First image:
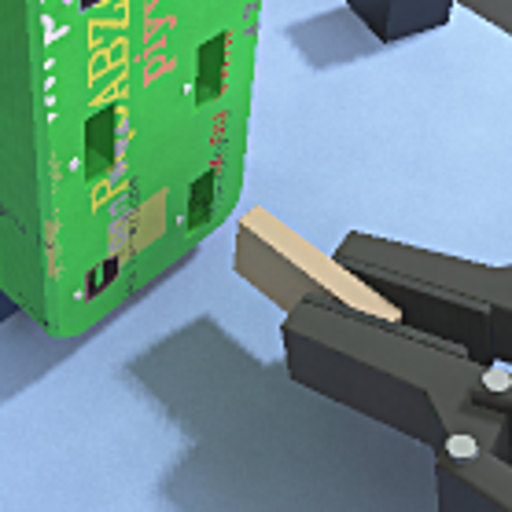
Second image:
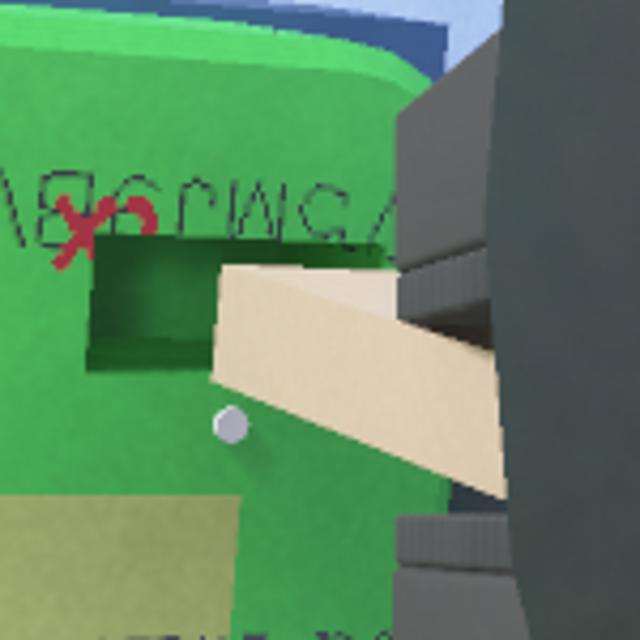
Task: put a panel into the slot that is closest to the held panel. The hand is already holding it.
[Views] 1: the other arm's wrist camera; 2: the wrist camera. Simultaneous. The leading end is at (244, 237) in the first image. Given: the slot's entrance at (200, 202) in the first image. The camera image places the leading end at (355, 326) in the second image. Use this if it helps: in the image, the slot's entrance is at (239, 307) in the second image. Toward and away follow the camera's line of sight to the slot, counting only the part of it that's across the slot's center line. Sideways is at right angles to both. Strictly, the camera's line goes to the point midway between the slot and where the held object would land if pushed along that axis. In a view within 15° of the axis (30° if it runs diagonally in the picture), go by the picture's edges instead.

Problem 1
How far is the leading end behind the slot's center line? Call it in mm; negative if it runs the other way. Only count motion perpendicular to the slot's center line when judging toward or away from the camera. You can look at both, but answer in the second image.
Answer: +1.0
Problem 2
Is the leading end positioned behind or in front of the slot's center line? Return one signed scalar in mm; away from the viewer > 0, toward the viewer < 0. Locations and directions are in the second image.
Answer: +1.0
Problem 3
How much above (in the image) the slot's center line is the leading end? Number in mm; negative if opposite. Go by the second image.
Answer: +1.1
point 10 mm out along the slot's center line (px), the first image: (234, 229)
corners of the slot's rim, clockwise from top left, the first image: (189, 184), (215, 165), (211, 220), (186, 239)
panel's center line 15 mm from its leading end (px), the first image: (299, 279)
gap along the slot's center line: 12.3 mm
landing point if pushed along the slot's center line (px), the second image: (260, 294)
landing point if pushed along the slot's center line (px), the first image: (203, 204)
